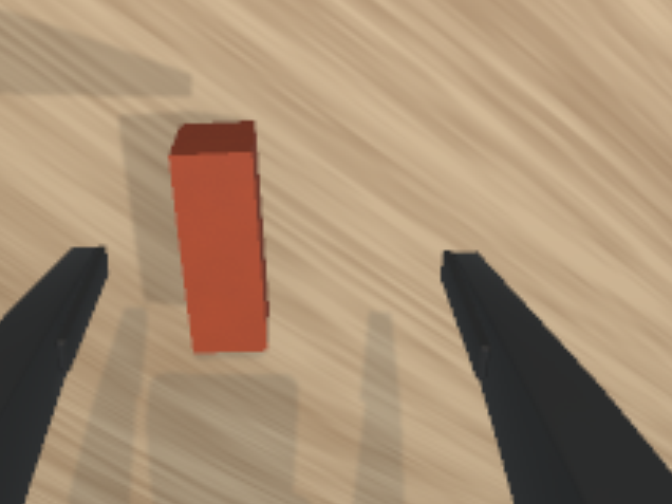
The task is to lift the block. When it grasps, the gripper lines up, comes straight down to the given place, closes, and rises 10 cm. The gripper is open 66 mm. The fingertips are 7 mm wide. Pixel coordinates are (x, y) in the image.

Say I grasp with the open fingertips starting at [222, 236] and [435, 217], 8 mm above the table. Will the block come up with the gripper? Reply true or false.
false
